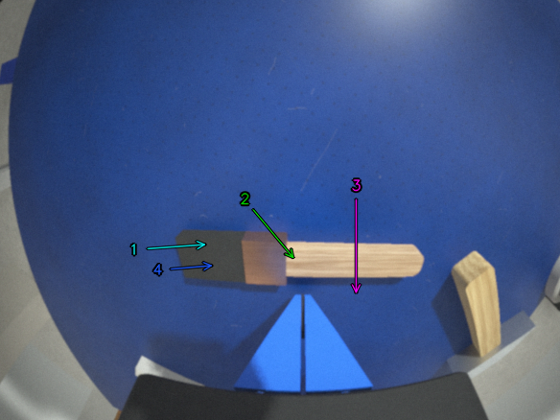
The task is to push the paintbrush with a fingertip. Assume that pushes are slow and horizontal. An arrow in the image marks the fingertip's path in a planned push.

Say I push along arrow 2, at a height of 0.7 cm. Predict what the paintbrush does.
It slides along with almost no turn.
